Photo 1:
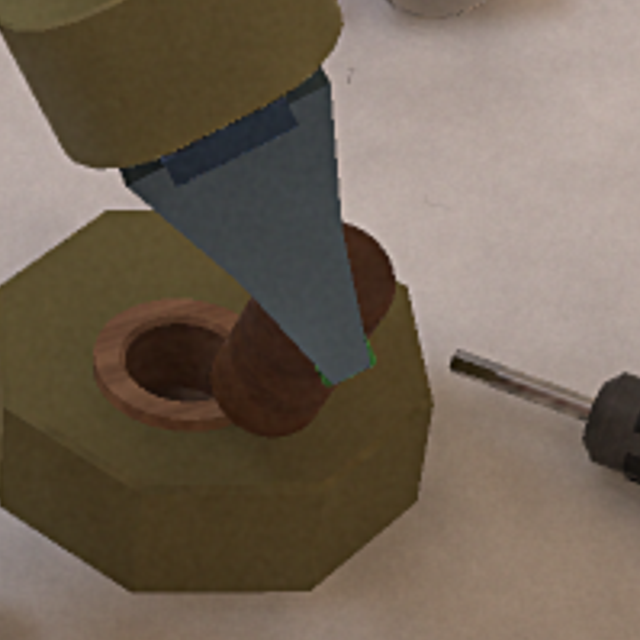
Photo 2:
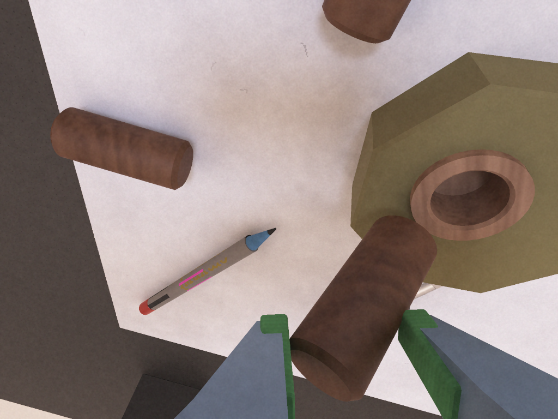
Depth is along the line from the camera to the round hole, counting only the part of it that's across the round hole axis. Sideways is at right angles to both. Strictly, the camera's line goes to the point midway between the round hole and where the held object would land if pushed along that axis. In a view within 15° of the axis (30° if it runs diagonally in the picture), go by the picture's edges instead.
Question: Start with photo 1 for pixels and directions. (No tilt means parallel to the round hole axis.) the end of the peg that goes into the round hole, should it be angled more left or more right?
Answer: right
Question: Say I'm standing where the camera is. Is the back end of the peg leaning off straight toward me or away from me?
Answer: Toward
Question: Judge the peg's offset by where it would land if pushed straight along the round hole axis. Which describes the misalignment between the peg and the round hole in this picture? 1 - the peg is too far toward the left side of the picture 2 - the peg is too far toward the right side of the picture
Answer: 2
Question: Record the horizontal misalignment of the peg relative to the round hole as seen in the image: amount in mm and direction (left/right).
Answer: 16.3 mm right
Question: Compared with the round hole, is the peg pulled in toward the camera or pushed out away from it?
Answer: Pulled in
